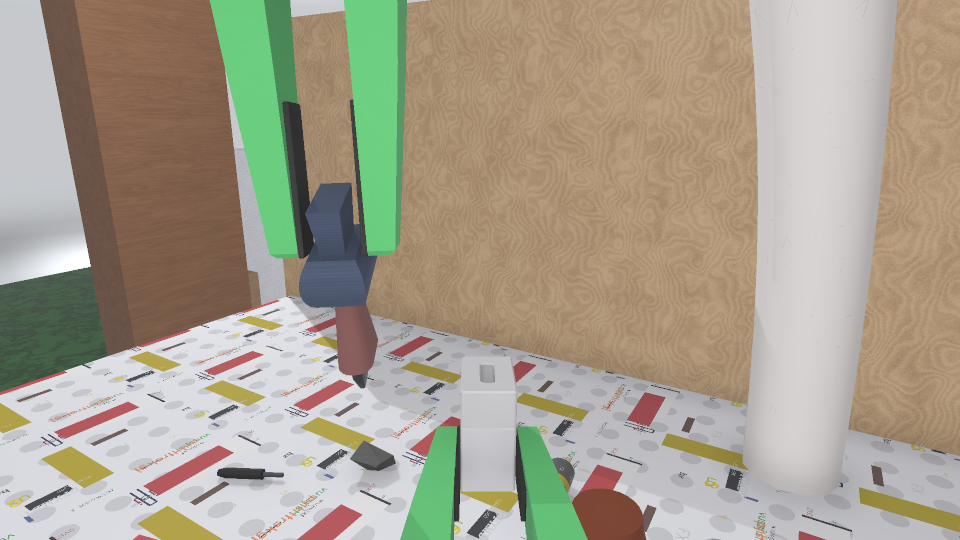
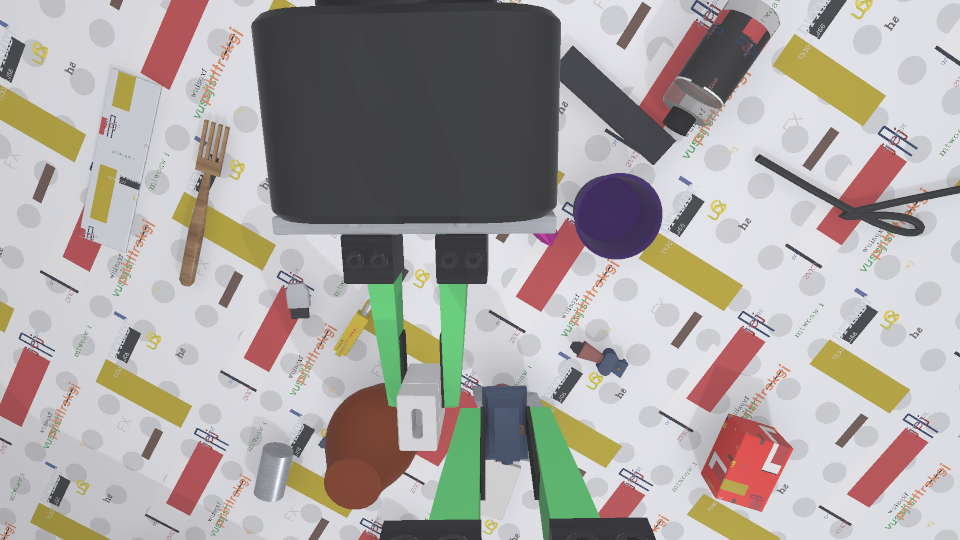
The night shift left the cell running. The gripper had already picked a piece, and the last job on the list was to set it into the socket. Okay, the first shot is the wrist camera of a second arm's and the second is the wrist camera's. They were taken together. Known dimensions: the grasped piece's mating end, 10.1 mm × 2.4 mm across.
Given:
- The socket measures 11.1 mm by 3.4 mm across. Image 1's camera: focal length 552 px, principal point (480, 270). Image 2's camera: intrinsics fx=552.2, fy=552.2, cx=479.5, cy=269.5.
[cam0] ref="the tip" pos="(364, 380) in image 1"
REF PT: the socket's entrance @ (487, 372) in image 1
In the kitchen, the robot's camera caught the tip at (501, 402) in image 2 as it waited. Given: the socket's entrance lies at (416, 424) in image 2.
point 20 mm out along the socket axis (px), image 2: (406, 458)
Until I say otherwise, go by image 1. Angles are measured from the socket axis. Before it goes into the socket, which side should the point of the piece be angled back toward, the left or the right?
It should be angled back toward the left.
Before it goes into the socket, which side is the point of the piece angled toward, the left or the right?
It's angled toward the right.
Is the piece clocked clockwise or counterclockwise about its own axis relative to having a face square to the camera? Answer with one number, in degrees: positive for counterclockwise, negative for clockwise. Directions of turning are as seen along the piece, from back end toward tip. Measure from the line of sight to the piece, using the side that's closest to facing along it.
-16
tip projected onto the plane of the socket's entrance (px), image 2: (501, 398)
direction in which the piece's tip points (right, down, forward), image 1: [0.03, 0.84, 0.54]
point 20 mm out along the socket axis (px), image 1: (488, 296)
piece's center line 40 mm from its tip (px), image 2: (506, 429)
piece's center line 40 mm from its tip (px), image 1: (335, 227)
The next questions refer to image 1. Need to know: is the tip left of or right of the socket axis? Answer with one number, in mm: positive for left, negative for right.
30
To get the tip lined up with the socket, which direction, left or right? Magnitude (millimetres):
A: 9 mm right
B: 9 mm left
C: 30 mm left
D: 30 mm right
D
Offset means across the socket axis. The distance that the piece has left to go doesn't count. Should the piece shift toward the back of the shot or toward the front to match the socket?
Toward the back
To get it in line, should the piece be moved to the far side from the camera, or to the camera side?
To the far side from the camera, 7 mm.
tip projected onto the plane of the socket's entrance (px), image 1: (364, 390)
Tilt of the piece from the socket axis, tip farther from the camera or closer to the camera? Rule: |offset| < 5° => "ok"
farther
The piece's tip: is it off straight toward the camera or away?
Away, by 18°.
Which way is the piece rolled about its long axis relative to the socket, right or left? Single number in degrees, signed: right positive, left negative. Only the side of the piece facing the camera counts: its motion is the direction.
1
